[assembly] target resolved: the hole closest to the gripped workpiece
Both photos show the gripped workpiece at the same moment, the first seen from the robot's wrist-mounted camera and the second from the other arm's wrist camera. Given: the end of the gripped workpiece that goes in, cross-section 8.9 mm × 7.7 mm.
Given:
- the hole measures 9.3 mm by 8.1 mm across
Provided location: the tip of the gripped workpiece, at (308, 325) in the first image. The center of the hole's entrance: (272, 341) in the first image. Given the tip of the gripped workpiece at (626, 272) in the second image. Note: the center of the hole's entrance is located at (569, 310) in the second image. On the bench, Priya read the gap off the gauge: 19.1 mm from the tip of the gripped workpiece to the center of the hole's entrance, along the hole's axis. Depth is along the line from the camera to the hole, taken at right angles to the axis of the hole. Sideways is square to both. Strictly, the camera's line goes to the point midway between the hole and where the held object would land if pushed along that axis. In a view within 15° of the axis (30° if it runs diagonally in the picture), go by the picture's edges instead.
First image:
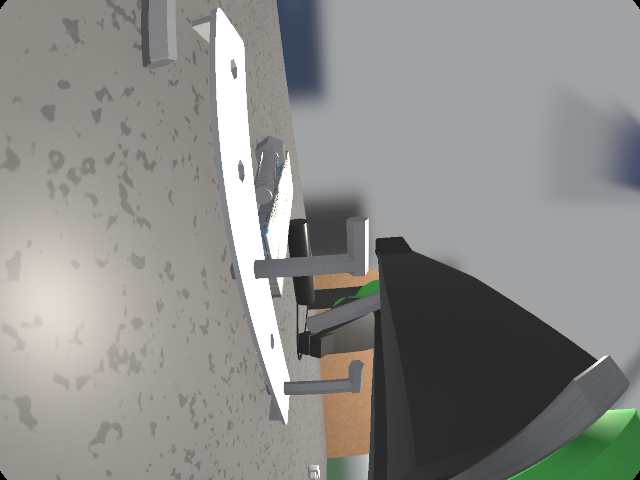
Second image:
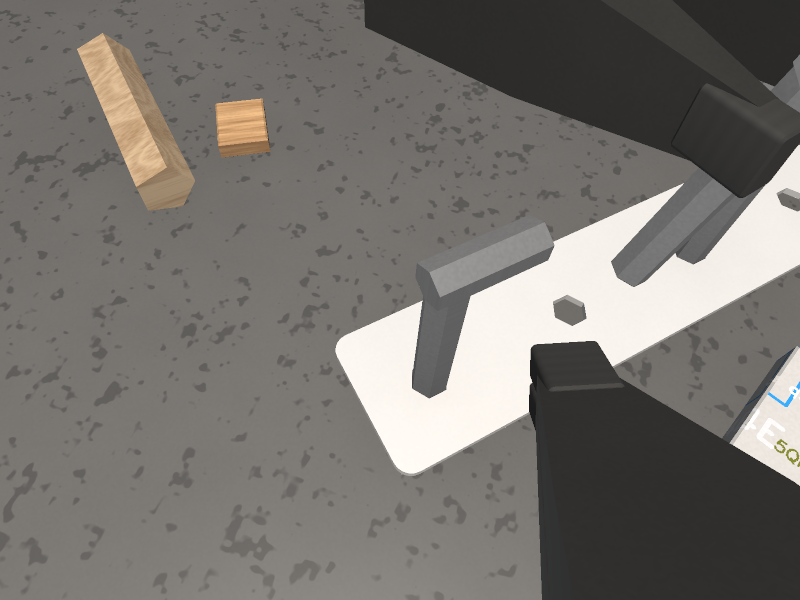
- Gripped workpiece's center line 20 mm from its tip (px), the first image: (345, 312)
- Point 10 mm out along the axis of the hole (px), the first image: (291, 340)
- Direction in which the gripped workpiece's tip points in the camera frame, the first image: [-0.93, 0.36, 0.05]
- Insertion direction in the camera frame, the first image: [-1.00, 0.07, 0.00]
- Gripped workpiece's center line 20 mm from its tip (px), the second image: (687, 211)
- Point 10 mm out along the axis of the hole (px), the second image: (581, 288)
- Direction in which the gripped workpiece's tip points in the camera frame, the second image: [-0.31, 0.59, 0.74]
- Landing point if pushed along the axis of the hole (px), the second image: (598, 315)
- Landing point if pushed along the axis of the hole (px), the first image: (271, 327)
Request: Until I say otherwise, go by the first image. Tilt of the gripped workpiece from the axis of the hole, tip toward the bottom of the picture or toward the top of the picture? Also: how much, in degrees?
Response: 14.5 degrees down
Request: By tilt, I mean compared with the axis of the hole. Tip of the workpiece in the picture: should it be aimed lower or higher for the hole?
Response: higher
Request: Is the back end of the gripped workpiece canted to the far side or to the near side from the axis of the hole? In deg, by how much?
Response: 9.3 degrees to the near side
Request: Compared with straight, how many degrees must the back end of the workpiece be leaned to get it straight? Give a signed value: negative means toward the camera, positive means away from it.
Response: +9.3°
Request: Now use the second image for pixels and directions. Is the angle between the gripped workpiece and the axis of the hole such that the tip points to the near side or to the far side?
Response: Near side
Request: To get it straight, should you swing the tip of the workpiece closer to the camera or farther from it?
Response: farther
